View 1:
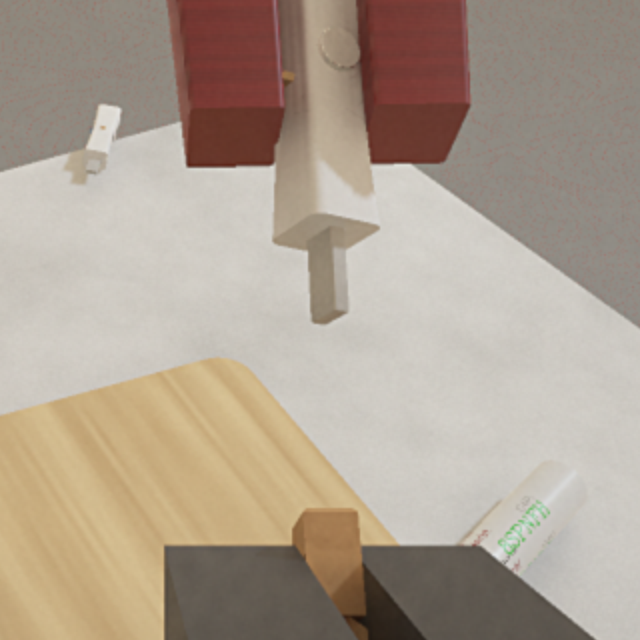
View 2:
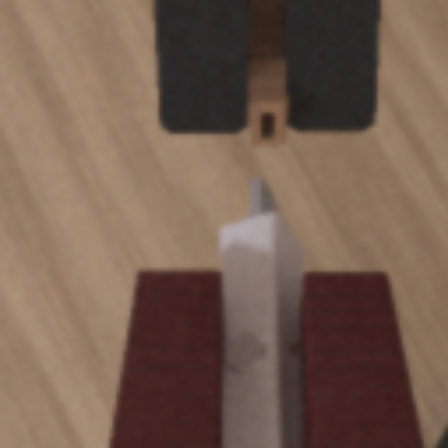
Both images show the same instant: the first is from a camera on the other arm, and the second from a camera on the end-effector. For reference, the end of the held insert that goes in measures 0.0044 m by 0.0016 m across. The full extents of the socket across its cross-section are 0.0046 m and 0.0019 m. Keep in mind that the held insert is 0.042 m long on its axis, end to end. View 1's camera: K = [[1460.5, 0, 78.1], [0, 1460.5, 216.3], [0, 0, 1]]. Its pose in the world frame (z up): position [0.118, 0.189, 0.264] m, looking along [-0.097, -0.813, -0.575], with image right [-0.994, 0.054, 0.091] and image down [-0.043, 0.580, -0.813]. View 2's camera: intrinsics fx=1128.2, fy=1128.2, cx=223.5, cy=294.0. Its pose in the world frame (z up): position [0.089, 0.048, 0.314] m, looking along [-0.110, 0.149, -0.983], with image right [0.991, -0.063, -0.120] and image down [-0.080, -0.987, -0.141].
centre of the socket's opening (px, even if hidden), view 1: x=323, y=516
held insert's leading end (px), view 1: x=330, y=317
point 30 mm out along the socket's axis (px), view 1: x=304, y=227
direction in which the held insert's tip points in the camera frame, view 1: [-0.02, 0.91, -0.41]
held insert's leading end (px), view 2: x=263, y=189
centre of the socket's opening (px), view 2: x=268, y=126
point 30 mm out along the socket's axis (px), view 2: x=272, y=294
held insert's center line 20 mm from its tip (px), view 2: x=262, y=317
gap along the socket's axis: 0.018 m
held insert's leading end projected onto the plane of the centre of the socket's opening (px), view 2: x=261, y=93
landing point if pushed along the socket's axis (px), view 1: x=343, y=502
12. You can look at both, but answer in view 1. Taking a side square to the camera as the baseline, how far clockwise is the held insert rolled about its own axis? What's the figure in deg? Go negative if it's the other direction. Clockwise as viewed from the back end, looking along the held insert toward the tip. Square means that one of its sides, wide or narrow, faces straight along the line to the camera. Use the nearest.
-35
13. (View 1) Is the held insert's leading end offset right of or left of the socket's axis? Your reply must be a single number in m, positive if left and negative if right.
-0.002
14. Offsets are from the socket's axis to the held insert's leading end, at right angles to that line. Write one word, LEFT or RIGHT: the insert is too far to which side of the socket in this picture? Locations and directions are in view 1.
RIGHT
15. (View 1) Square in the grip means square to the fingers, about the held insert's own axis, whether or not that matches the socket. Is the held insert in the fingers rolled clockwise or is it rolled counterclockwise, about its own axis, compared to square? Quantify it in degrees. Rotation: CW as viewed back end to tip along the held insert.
27° counterclockwise
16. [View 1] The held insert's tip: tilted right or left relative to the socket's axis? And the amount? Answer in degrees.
1° left
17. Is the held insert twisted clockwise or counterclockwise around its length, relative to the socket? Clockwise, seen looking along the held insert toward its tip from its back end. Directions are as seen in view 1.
counterclockwise
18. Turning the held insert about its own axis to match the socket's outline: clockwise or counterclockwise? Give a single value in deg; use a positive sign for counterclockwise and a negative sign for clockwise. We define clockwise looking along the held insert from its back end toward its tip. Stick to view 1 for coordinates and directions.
-25
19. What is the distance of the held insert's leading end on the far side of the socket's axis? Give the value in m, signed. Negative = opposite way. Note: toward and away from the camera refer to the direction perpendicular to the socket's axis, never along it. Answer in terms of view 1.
-0.006
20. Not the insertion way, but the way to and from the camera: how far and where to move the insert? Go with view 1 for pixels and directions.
6 mm farther from the camera
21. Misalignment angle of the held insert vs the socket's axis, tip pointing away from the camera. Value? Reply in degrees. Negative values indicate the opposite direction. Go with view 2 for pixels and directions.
0
